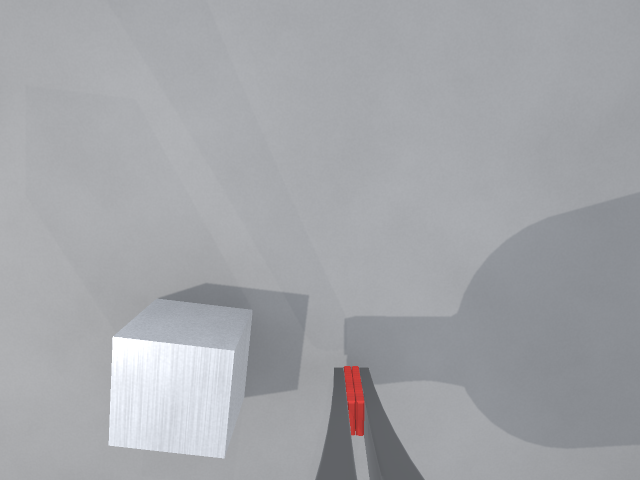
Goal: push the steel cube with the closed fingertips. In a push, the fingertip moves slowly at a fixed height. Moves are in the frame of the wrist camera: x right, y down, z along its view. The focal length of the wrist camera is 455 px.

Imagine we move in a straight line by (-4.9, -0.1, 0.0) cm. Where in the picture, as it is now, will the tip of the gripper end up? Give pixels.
(207, 379)

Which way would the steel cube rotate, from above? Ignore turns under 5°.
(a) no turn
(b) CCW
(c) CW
c

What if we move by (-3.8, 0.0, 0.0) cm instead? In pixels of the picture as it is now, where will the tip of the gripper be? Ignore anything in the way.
(240, 379)

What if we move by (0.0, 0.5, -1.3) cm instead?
(353, 409)

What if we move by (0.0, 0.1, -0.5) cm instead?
(351, 389)

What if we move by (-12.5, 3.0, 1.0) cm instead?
(7, 456)
